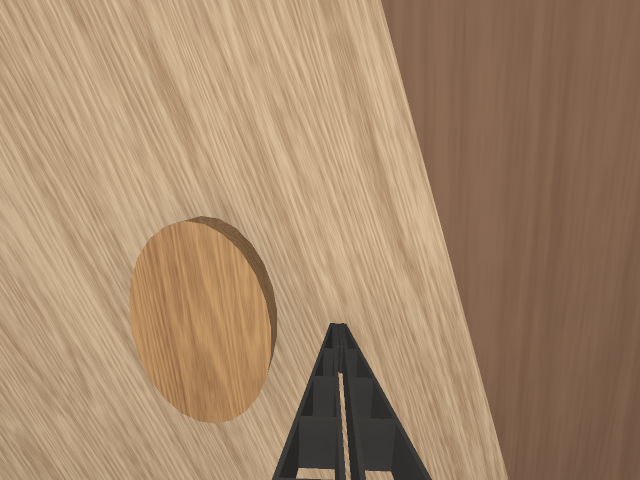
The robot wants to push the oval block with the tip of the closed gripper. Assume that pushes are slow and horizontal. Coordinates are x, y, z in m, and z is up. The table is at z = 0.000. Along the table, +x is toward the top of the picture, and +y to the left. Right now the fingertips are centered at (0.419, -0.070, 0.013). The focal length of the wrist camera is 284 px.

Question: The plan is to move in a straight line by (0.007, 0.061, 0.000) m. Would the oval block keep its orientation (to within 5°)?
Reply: Yes

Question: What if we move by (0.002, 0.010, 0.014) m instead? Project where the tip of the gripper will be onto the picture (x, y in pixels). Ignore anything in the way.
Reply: (320, 345)

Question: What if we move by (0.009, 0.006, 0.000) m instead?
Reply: (327, 321)
